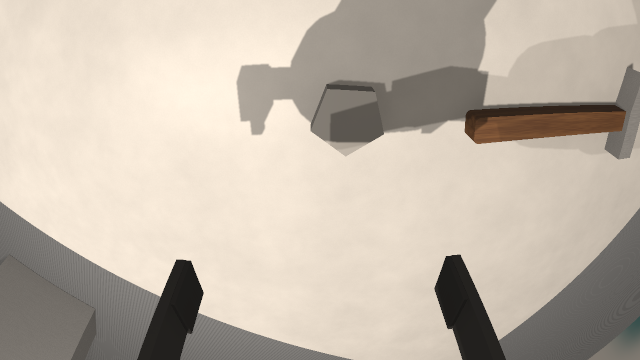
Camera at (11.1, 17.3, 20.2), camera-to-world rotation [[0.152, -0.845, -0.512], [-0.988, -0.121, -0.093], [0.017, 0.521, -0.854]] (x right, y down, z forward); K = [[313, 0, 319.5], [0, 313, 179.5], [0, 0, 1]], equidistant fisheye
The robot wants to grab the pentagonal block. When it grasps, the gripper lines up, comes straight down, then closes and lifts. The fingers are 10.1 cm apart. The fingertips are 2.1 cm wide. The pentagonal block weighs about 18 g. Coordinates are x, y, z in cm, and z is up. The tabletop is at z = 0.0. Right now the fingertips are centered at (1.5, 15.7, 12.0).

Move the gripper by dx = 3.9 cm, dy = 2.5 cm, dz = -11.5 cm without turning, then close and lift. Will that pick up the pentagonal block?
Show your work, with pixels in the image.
Open fingertips: (213, 97) and (365, 92)
Their height above the table: 0.4 cm
Way in: a finger hits the pentagonal block at (368, 91).
Answer: No.
